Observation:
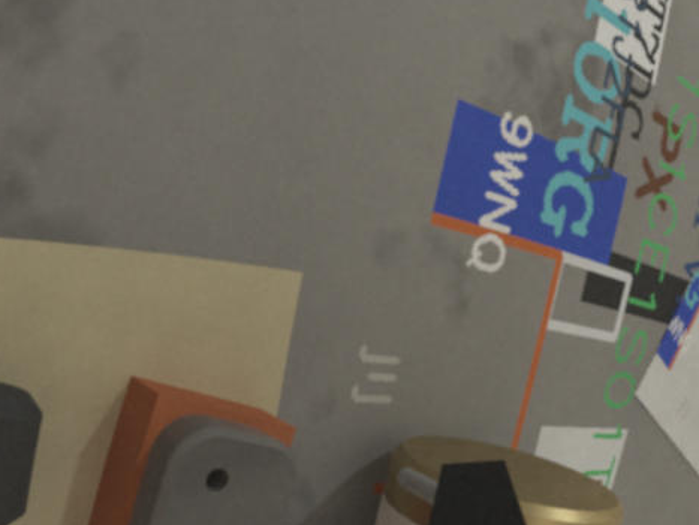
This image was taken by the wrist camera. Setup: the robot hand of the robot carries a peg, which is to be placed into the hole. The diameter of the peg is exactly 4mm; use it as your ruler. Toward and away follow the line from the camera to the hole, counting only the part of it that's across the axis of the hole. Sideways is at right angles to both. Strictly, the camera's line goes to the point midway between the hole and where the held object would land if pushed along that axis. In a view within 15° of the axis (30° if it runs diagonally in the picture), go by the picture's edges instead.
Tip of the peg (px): (406, 477)
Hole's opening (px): (217, 480)
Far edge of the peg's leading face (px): (413, 482)
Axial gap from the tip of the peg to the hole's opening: 5 mm
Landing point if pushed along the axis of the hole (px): (390, 468)
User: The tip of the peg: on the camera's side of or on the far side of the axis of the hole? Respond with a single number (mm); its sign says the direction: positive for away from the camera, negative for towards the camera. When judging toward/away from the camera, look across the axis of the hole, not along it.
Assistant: +35
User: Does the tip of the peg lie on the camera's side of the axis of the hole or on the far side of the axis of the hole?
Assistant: Far side
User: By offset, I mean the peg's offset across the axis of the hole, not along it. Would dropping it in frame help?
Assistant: Yes
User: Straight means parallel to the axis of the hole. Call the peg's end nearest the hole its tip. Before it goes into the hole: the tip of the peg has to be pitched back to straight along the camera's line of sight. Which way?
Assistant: Toward the lens
